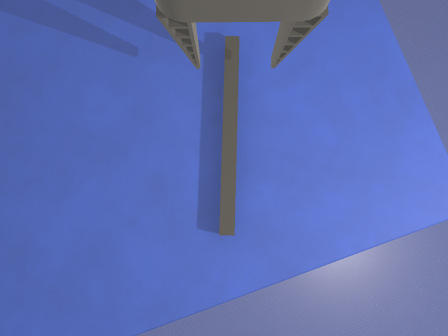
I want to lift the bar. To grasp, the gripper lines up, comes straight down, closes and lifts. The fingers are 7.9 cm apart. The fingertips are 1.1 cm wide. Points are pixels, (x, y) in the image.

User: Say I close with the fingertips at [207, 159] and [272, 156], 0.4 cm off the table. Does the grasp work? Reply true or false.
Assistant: true
